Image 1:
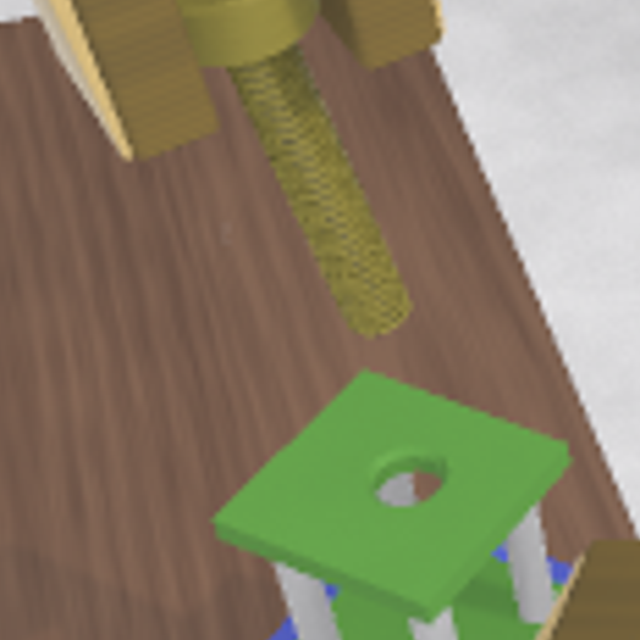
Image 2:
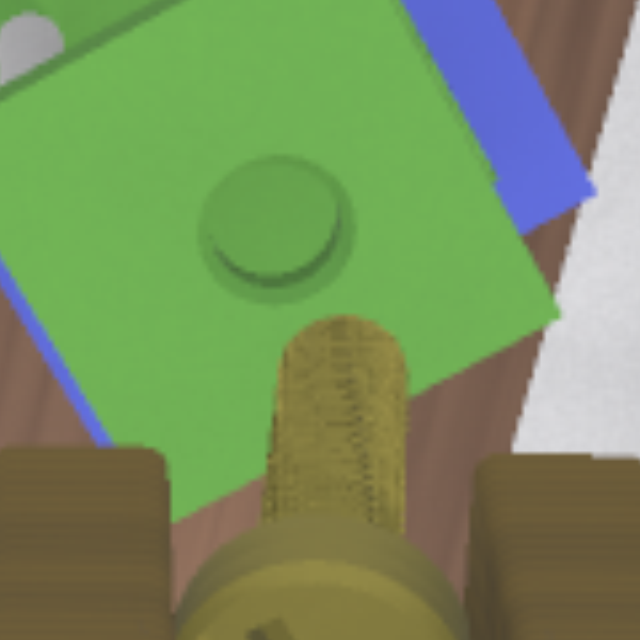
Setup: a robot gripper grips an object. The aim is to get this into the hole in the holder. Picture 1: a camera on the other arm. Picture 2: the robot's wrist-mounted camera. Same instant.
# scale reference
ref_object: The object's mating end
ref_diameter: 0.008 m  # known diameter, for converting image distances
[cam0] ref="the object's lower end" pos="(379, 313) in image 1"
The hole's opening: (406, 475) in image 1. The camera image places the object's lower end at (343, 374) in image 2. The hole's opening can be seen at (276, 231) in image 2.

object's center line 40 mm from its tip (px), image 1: (250, 30)
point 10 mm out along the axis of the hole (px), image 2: (291, 281)
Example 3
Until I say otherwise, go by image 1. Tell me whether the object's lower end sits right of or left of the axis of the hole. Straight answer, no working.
right
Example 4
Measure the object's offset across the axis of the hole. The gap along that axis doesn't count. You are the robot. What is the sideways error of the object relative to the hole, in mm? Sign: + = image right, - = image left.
+1.6 mm
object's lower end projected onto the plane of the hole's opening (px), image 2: (300, 234)
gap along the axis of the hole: 25.8 mm
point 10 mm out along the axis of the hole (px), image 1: (391, 417)
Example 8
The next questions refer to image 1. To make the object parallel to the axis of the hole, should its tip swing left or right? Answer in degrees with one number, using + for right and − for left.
-8
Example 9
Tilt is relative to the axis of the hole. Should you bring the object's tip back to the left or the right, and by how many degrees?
The left, 8°
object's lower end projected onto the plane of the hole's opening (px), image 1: (418, 472)
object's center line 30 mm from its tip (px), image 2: (327, 567)
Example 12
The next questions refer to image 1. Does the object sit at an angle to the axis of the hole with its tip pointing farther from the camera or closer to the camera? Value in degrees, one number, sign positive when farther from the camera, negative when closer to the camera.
+1
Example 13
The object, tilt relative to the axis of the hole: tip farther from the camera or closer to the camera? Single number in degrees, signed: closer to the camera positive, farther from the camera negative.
-1
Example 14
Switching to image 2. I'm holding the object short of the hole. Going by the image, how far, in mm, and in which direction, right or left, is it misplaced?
1.4 mm, right
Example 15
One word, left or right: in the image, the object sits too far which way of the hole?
right
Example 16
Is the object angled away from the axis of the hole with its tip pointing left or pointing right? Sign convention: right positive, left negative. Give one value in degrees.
+7
